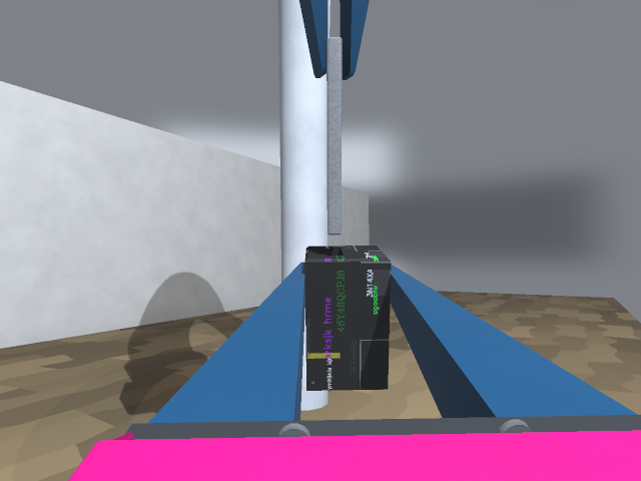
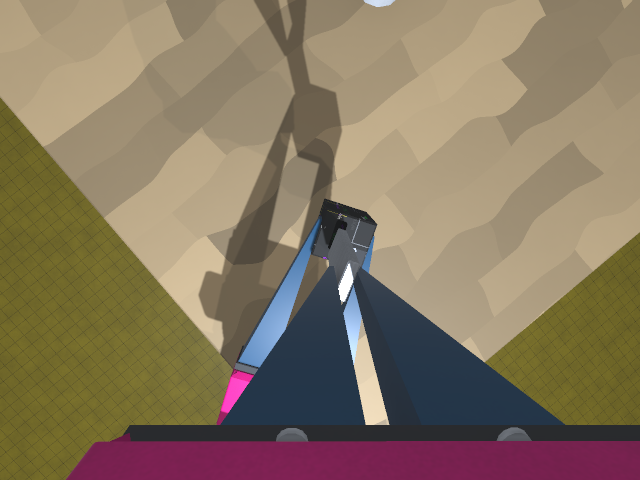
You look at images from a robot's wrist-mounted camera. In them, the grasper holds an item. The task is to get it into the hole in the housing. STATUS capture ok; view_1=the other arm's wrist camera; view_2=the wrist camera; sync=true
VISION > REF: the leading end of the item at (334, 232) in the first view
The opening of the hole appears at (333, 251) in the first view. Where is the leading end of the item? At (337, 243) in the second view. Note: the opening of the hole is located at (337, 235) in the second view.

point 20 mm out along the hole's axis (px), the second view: (339, 242)
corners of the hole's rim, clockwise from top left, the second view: (337, 219), (348, 222), (338, 252), (327, 248)
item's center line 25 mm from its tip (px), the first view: (334, 173)
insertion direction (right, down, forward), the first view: [0.01, 0.99, 0.17]
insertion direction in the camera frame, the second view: [-0.01, -0.23, 0.97]
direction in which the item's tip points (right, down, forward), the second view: [-0.01, -0.23, 0.97]
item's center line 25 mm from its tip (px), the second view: (339, 253)

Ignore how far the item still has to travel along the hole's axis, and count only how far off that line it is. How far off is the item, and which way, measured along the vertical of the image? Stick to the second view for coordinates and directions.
2.9 mm toward the bottom

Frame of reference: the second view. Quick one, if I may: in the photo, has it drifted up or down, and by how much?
Down, 2.9 mm

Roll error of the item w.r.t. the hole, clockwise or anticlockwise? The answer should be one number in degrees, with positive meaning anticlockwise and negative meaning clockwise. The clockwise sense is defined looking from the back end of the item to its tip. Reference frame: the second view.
-3

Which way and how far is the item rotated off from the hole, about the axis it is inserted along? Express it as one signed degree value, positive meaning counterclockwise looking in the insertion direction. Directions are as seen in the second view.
-3°
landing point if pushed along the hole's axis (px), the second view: (336, 240)
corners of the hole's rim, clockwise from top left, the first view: (324, 247), (340, 247), (343, 255), (326, 255)

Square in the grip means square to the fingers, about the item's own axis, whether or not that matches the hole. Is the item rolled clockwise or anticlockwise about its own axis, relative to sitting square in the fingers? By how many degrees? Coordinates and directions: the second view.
21 degrees clockwise
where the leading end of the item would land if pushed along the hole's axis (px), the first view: (334, 252)

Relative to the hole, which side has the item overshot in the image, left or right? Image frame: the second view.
Left

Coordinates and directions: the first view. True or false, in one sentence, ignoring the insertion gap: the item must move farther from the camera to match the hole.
True, it must move farther from the camera.

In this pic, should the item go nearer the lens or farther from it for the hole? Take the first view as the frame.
Farther
